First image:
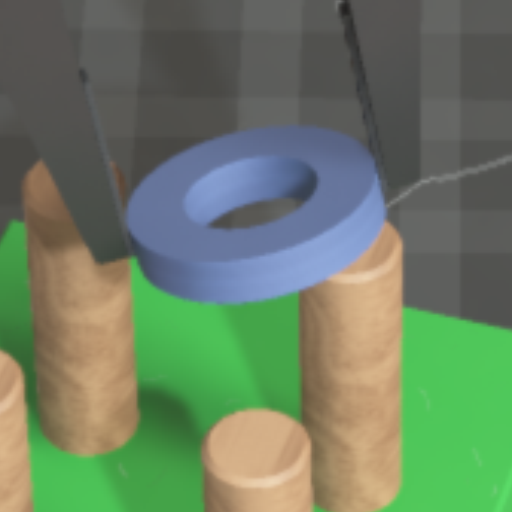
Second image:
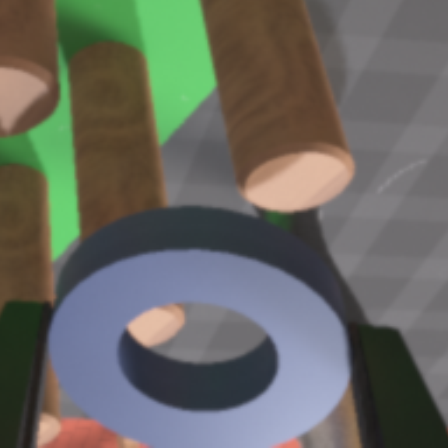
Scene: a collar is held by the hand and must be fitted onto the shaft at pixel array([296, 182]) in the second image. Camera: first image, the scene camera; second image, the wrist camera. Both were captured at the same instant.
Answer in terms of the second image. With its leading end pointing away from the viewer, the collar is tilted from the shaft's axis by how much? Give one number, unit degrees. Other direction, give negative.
+15
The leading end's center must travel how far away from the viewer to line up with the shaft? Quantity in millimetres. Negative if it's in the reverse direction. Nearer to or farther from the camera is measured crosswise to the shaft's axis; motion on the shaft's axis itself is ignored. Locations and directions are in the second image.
-6.0
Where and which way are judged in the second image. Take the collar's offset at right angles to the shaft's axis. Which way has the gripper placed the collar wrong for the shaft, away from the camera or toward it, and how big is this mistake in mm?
Away from the camera, 6.0 mm.
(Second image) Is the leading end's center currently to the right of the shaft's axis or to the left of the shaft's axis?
Left
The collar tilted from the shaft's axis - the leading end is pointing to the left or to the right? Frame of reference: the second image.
Right
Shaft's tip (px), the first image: (349, 242)
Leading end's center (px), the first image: (261, 234)
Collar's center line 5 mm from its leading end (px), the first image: (254, 206)
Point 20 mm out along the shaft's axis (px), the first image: (349, 145)
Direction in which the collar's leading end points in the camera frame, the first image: [0.17, 0.83, 0.53]
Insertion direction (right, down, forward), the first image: [-0.03, 0.71, 0.70]
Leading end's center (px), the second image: (196, 310)
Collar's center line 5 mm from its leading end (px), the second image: (197, 342)
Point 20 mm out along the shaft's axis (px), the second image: (332, 326)
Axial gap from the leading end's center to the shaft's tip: 12.6 mm
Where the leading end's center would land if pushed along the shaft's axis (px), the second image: (183, 224)
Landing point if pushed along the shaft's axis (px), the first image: (262, 295)
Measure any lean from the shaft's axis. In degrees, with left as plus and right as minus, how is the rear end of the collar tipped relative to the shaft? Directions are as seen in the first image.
+11°
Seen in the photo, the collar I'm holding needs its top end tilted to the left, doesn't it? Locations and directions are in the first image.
No
